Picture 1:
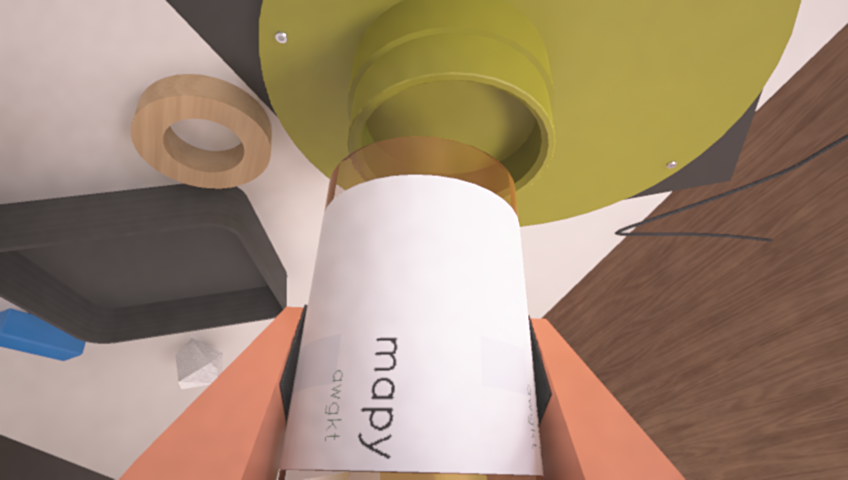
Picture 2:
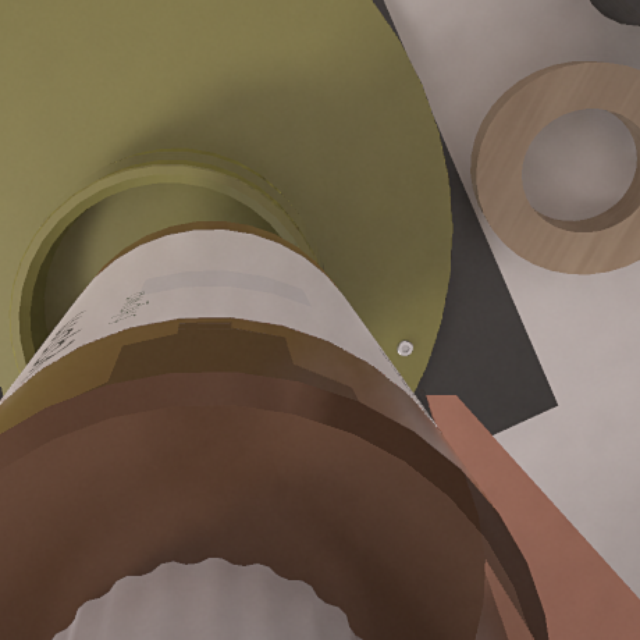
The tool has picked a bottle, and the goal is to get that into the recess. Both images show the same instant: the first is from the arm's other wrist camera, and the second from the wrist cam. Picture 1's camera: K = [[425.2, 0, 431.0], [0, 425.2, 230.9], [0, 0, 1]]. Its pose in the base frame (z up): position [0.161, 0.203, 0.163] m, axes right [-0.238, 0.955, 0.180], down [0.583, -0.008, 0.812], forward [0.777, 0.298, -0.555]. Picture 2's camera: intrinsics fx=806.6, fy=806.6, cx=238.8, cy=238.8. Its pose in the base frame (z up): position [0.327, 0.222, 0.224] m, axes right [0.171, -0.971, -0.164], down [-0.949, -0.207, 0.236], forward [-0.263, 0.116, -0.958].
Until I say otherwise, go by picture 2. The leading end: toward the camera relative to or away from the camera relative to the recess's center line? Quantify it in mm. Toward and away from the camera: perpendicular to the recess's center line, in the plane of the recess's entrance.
Away, 1.9 mm

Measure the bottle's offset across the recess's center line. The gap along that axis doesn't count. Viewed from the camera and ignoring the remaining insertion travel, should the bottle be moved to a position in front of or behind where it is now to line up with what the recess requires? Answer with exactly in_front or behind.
in_front

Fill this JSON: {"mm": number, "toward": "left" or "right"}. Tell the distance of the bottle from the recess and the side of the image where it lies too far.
{"mm": 9.8, "toward": "right"}

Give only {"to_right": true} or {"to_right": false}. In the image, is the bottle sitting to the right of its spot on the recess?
{"to_right": true}

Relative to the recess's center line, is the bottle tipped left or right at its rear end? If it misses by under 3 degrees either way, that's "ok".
ok

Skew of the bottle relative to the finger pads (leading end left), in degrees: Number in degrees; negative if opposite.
0
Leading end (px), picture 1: x=422, y=194
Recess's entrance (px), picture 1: x=450, y=156
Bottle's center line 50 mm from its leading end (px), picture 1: x=416, y=352
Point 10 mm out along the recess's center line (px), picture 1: x=450, y=179
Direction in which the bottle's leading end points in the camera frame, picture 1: [0.02, -0.87, 0.50]
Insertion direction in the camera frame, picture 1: [0.02, -0.87, 0.50]
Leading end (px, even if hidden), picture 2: x=212, y=364
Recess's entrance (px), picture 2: x=170, y=324
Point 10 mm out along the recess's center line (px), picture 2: x=167, y=336
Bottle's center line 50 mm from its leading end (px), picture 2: x=211, y=473
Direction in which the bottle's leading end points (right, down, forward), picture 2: [-0.03, -0.15, 0.99]
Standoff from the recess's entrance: 18.9 mm
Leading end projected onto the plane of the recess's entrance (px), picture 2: x=213, y=338
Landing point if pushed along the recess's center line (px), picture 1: x=423, y=149
